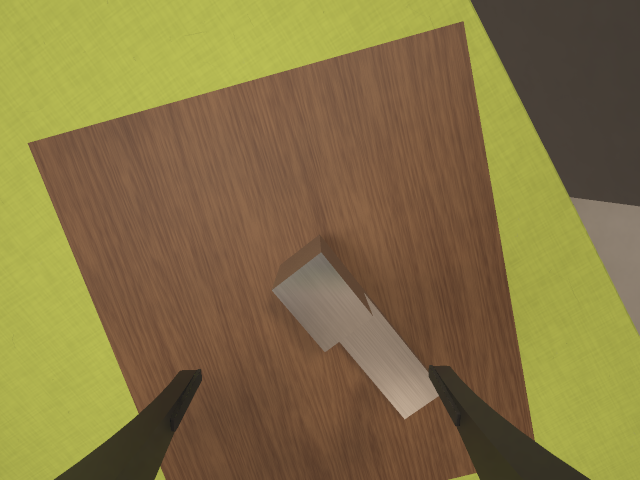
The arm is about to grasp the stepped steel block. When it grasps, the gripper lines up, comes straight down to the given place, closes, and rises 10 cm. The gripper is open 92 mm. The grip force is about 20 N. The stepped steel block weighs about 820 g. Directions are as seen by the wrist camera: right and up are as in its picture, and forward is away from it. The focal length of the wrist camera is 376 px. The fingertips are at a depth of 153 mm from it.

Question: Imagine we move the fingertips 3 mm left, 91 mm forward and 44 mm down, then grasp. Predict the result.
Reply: The fingers miss it, and close on air.
